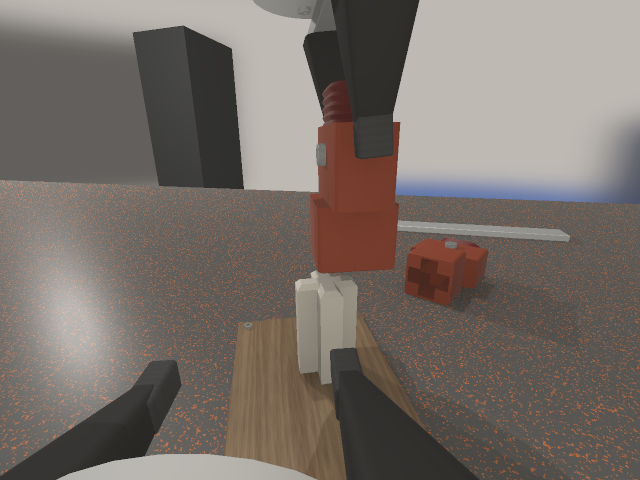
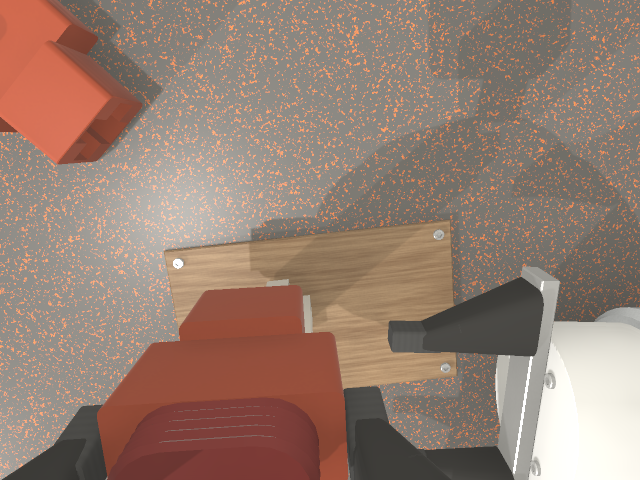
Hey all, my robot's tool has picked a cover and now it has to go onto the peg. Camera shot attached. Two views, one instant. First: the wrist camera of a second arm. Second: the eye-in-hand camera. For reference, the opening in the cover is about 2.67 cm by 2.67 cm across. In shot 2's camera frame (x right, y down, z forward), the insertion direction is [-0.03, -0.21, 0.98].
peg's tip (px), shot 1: [325, 279]
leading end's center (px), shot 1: [349, 257]
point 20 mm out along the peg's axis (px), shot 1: [325, 233]
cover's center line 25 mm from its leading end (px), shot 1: [350, 198]
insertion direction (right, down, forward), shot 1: [0.01, 0.95, 0.32]
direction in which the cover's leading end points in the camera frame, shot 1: [0.01, 0.95, 0.32]
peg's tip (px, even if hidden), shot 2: [274, 354]
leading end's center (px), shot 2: [255, 334]
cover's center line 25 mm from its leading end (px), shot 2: [244, 375]
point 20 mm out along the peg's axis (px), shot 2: [270, 386]
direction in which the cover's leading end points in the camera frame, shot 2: [-0.03, -0.21, 0.98]
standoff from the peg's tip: 7.5 mm
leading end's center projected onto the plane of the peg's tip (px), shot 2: [258, 324]
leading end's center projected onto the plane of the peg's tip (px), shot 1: [348, 273]

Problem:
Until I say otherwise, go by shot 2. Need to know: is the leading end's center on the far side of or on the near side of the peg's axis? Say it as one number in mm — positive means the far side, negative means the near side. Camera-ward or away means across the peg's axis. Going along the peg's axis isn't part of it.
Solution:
-9.1

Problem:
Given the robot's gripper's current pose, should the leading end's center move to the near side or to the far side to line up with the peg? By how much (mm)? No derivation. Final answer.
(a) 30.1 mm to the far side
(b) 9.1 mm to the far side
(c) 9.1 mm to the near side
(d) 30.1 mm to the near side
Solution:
b

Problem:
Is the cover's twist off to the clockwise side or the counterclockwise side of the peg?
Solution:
clockwise

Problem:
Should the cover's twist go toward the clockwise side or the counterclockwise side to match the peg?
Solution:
counterclockwise

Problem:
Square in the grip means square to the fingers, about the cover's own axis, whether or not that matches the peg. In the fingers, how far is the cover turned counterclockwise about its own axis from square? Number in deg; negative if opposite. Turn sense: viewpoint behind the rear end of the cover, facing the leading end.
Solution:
0

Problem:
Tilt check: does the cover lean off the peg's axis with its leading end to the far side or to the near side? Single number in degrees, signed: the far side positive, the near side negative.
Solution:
0

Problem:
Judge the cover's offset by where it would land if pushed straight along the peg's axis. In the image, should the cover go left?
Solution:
No

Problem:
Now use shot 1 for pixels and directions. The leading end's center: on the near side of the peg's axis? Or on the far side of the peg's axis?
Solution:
far side

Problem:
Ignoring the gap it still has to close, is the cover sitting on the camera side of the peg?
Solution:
No
